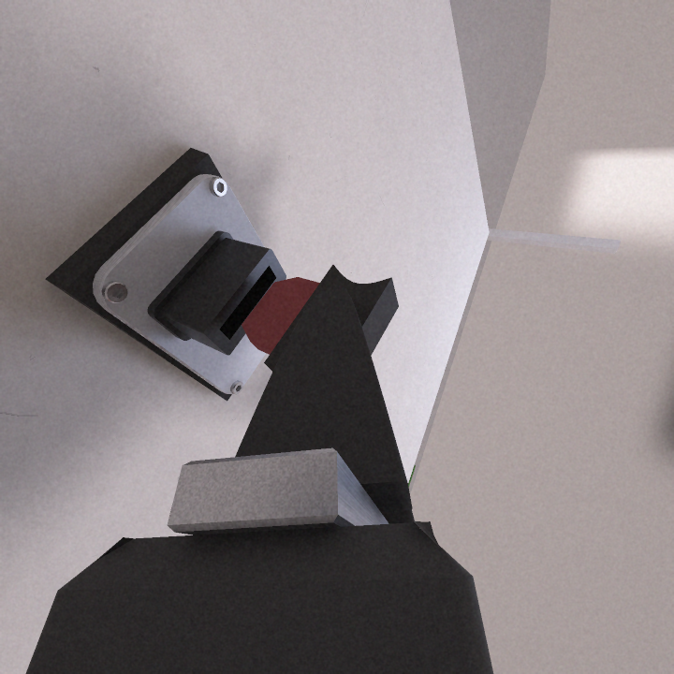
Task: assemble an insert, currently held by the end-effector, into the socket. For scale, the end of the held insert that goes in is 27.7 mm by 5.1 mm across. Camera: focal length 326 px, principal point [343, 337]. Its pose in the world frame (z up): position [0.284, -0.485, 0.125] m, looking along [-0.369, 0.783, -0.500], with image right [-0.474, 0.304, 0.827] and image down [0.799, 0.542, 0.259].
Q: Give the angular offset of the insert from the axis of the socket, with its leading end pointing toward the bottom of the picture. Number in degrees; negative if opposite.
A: +0.3
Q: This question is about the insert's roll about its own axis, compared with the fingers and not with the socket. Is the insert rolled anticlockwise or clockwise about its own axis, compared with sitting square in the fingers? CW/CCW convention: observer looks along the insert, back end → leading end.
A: Anticlockwise
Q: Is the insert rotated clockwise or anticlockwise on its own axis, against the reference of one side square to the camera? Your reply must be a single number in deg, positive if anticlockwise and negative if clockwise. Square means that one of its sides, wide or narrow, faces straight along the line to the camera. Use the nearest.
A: -24.5
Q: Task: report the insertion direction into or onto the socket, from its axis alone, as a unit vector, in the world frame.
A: [0.00, -0.09, -1.00]
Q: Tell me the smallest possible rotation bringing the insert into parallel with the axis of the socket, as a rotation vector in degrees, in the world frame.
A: [-3, -1, 0]
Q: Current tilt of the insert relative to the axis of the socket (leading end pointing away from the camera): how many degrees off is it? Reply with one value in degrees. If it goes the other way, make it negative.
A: +3.6
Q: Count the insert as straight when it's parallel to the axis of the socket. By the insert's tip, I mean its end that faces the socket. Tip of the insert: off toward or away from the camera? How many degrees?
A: Away, 3.6°
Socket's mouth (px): [249, 301]
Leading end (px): [260, 306]
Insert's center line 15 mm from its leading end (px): [293, 317]
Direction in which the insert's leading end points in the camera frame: [-0.82, -0.29, 0.48]
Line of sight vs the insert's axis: 45.9°
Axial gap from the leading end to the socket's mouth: 5 mm
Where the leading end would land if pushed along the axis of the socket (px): [249, 302]
